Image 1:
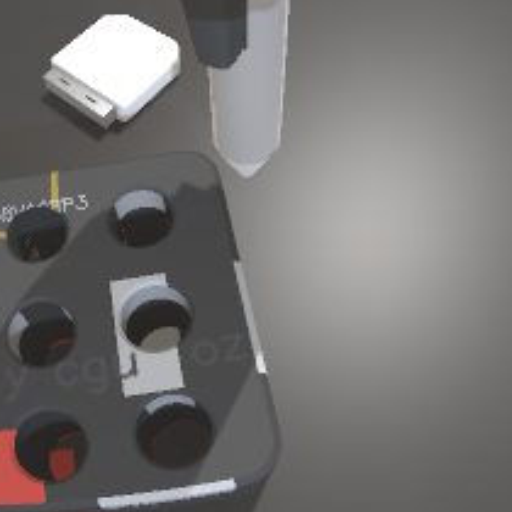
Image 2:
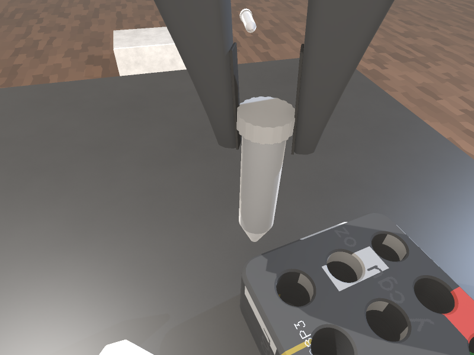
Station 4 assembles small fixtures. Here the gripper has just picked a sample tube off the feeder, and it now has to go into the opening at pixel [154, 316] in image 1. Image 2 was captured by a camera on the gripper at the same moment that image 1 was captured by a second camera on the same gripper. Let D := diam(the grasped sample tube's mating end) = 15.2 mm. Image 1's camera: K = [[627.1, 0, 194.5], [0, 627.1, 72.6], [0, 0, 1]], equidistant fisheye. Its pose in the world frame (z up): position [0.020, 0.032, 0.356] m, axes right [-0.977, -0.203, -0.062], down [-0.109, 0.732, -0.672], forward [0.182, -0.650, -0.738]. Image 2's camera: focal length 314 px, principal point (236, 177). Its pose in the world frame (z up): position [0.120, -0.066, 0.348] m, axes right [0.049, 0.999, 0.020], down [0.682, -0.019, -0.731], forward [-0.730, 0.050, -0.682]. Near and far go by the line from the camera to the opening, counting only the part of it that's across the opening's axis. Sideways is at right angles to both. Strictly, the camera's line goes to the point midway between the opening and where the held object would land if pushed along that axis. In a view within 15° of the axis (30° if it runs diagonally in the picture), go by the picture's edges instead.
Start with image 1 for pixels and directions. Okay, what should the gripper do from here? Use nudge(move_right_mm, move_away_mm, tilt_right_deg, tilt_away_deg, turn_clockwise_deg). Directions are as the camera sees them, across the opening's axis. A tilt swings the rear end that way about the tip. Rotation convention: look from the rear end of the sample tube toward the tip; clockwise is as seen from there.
nudge(-24.8, -33.8, 0, 0, 0)

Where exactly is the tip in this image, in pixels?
(246, 170)

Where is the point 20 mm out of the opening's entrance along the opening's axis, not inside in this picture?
(142, 280)

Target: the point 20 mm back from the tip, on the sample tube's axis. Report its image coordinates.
(246, 119)

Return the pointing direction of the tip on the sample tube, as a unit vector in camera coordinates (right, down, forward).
[0.06, 0.67, 0.74]

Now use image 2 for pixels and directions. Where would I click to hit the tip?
(254, 238)

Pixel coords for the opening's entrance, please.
(344, 265)

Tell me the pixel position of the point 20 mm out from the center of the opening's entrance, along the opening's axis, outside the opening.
(357, 238)

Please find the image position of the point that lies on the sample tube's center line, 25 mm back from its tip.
(257, 202)

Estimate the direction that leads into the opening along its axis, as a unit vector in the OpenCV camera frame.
[-0.02, 0.73, 0.68]

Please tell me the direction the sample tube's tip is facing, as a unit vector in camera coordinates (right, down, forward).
[-0.02, 0.73, 0.68]

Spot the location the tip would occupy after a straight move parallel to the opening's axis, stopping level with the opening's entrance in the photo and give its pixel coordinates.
(253, 242)

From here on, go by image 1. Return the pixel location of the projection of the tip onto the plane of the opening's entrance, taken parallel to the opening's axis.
(246, 177)
